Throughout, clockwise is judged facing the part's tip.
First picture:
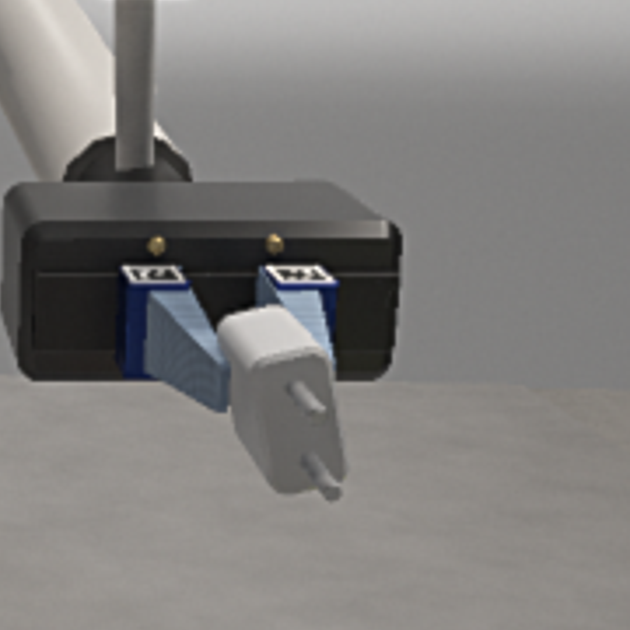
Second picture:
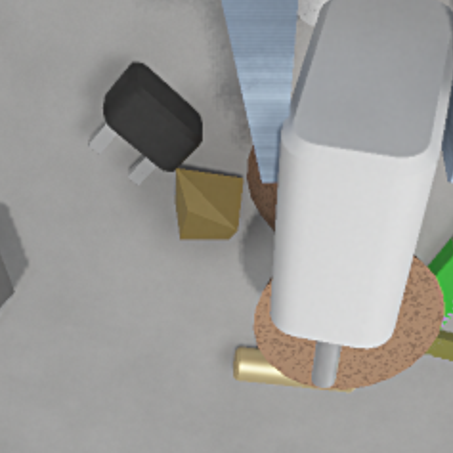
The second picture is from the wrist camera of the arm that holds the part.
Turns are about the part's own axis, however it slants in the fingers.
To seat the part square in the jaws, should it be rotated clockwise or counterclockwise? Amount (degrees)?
13° clockwise
